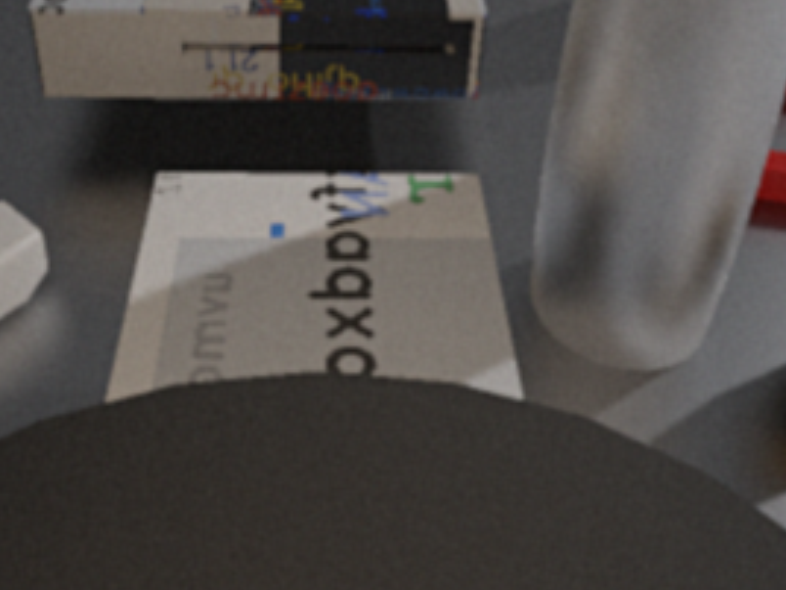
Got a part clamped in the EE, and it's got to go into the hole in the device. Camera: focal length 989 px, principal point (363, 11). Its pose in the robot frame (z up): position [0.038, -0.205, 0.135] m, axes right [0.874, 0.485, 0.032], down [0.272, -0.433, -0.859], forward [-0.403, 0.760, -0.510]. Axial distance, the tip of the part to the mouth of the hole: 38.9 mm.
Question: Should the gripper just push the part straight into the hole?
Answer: Yes. It's lined up and straight, so slide it straight in.
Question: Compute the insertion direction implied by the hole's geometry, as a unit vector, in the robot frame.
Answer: [-0.51, 0.86, 0.00]
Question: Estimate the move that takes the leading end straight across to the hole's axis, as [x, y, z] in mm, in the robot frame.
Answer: [0.0, 0.0, 0.2]
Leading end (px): (319, 175)
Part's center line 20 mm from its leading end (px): (317, 261)
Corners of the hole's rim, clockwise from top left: (187, 44), (451, 47), (451, 54), (187, 51)
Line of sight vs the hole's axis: 33°
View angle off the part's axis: 40°
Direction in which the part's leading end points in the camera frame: [-0.03, -0.51, 0.86]
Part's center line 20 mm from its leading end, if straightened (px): (318, 261)
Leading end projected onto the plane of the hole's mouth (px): (320, 50)
